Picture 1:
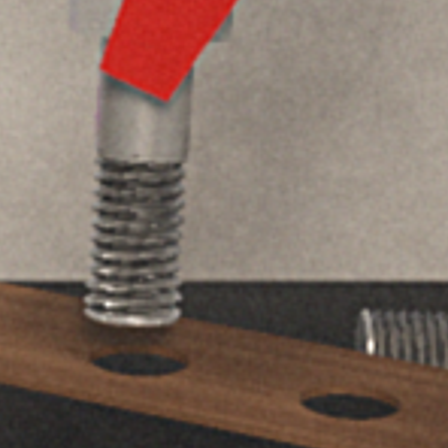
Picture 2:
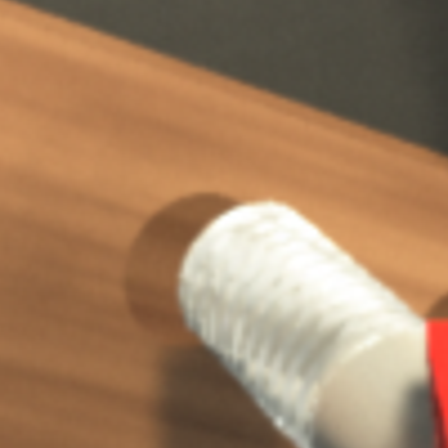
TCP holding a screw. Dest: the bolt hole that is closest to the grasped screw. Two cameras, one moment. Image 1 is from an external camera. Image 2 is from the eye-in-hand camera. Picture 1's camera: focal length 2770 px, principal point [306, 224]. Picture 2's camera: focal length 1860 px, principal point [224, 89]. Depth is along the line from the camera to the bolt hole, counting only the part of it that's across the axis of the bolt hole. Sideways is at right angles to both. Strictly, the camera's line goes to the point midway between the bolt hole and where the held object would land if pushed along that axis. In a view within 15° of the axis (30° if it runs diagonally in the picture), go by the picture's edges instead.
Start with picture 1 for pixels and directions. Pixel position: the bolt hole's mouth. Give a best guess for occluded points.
[139, 359]
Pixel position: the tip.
[131, 318]
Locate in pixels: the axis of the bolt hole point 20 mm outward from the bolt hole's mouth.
[145, 244]
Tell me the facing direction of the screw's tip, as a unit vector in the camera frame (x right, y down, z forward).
[-0.07, 0.99, 0.14]
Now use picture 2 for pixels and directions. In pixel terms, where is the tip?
[245, 273]
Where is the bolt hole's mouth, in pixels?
[197, 270]
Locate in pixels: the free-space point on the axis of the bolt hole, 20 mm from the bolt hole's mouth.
[289, 333]
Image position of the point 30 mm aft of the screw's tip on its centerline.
[400, 421]
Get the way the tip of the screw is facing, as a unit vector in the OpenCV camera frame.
[-0.44, -0.35, 0.83]
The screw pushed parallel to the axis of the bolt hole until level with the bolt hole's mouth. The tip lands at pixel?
[211, 250]
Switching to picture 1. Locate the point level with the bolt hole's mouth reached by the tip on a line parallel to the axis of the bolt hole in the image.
[129, 363]
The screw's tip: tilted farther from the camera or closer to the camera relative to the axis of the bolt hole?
closer
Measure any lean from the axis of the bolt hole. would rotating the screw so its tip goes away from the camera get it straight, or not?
yes
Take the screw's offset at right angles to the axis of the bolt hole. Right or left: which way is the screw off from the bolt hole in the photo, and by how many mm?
Left, 2 mm
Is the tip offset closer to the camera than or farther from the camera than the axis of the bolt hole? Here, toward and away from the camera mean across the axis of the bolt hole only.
closer
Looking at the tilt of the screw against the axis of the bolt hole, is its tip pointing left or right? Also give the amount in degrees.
0°
